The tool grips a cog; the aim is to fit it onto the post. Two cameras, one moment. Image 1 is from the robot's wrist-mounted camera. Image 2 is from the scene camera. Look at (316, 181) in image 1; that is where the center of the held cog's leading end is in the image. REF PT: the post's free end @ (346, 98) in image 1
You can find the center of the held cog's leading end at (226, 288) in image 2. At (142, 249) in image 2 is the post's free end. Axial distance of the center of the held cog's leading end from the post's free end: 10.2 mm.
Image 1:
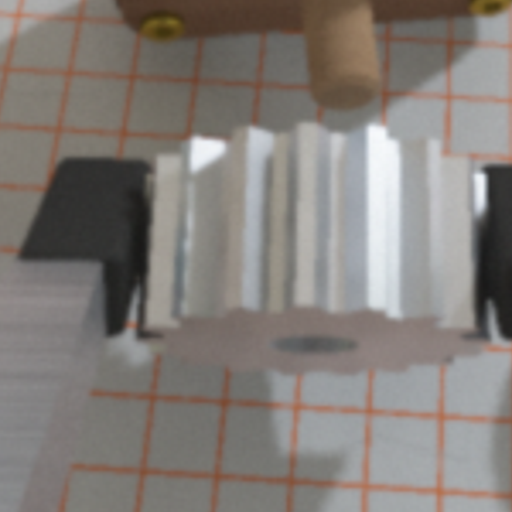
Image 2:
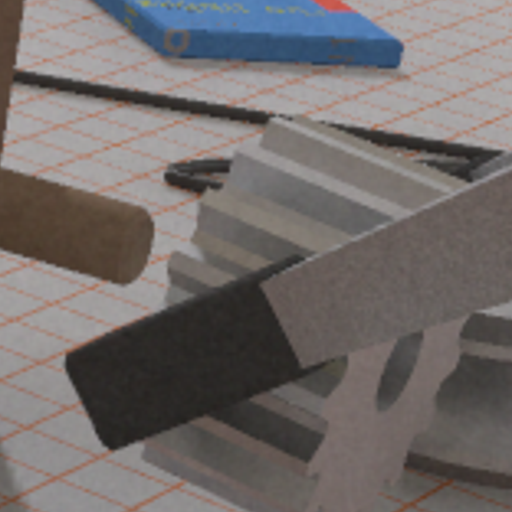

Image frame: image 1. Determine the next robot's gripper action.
Swing the cog's tail end 7° to the right and 6° toward the viewer, pivoting on its leading end. Shift the cog 4.5 mm to the right. Then slide it straight on.
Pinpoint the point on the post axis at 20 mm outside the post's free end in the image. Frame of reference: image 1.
(365, 260)
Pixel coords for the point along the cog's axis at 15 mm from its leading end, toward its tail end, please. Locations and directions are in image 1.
(313, 315)
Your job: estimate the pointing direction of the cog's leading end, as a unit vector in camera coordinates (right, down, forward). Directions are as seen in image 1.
[0.01, -0.91, 0.41]
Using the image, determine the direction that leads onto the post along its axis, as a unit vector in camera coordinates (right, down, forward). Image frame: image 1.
[-0.10, -0.86, 0.51]
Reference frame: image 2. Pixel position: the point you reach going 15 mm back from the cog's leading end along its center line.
(369, 352)
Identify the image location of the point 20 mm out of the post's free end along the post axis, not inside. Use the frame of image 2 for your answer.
(338, 305)
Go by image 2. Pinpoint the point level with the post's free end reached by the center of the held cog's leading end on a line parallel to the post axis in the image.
(126, 259)
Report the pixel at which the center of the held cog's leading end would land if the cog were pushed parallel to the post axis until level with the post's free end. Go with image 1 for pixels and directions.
(307, 101)
